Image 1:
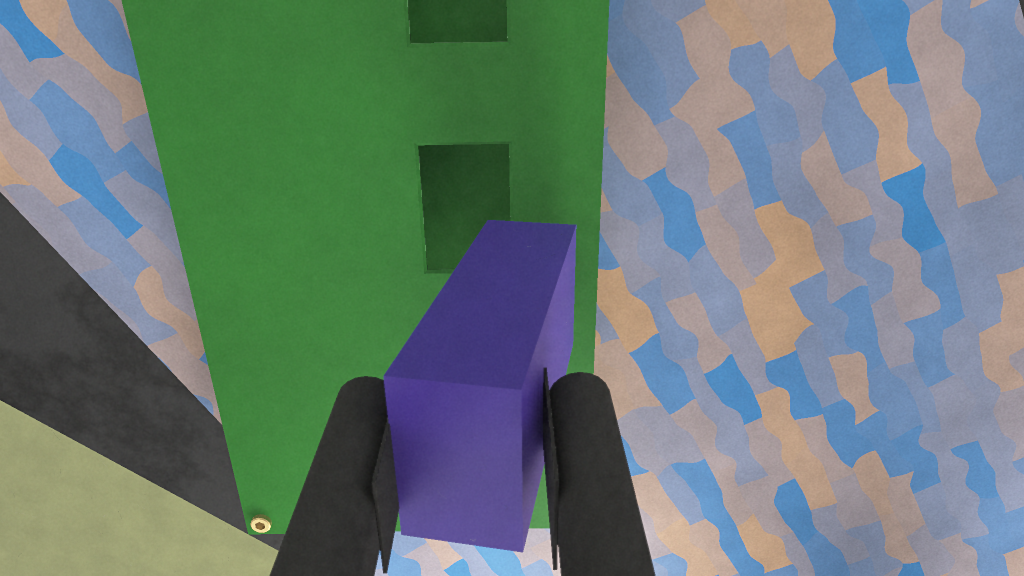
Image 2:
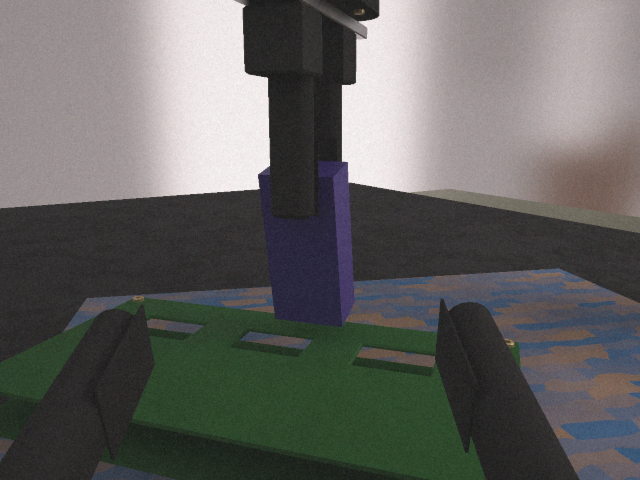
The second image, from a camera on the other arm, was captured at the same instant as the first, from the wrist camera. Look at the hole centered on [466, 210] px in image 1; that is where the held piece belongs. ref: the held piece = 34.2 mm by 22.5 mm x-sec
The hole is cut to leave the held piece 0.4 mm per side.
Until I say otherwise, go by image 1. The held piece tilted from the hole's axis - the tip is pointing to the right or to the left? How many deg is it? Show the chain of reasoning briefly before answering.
Tip at (531, 283)
50 mm back along its center line: (488, 390)
If it were straight, that would be at (541, 391)
The difference has a component of 53.1 px to the left
At about 5.07 px/mm, that's 53.1 / 5.07 = 10.5 mm
Its back end leans asin(10.5 / 50) = 12° that way, so its tip points to the right
Answer: 12 deg right
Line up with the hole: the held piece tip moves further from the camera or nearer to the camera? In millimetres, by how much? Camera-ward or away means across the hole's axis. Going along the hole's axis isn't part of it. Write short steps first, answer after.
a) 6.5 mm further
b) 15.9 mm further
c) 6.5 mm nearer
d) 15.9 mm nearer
Image 1: tip at (531, 283), hole at (466, 210)
Image 2: tip at (315, 310), hole at (271, 341)
Let g be the gap along the axis, d the offset away from image 1's camera, and s the offset to the right in image 1
s ≈ 17.5 mm
In image 1 it looks 16.3 mm out along the axis: 0.33 g + 0.93 d - 0.13 s = 16.3
In image 2 it looks 14.1 mm out along the axis: 0.92 g - 0.18 d + 0.36 s = 14.1
Solving: g = 11.6 mm, d = 15.9 mm
Answer: d
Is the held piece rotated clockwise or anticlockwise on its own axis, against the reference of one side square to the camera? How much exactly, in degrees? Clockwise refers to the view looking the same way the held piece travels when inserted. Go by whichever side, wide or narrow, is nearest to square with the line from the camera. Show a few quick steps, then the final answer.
Across its tip, its midline runs from (489, 280) to (574, 286)
Square to the camera, that would run from (491, 267) to (571, 299)
So it's rolled about 20° anticlockwise
Answer: 20 deg anticlockwise
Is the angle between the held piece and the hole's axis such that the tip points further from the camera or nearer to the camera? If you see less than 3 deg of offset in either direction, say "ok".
ok
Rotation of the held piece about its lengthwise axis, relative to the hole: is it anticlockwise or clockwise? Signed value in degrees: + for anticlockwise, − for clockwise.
0
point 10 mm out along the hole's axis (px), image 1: (464, 223)
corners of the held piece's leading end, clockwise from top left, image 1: (487, 219), (576, 224), (573, 343), (491, 336)
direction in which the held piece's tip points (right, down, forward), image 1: [0.20, -0.43, 0.88]
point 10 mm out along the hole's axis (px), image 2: (271, 321)
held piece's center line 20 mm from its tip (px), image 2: (312, 275)
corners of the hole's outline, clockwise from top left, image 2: (227, 346), (249, 328), (314, 336), (296, 356)
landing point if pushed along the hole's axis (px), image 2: (315, 332)
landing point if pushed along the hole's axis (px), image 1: (530, 265)
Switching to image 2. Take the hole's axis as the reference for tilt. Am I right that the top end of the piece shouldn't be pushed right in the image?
No
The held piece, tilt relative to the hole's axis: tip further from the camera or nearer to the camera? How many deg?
11 deg further
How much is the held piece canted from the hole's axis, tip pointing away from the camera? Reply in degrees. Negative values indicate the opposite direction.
11
